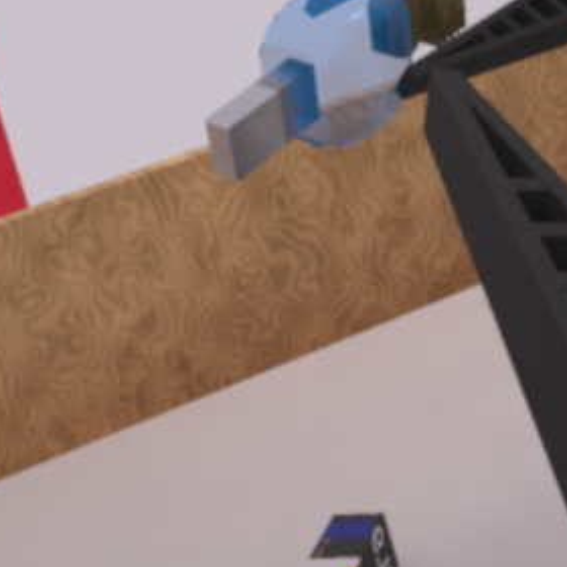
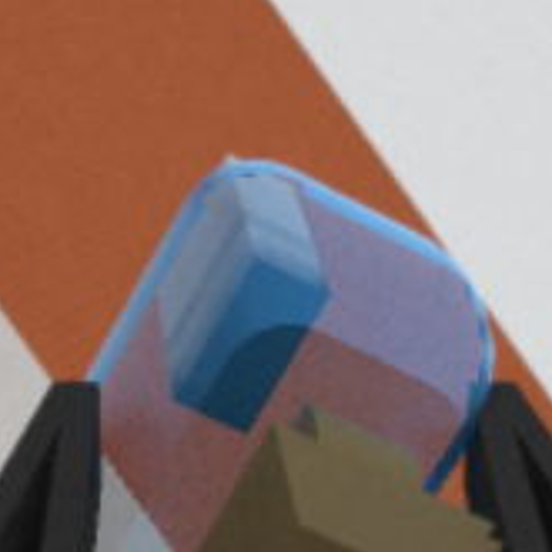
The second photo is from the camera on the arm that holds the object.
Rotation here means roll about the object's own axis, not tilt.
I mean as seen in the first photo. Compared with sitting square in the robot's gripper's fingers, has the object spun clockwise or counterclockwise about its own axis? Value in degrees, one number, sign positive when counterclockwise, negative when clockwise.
+29

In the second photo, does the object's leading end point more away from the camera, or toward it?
Away
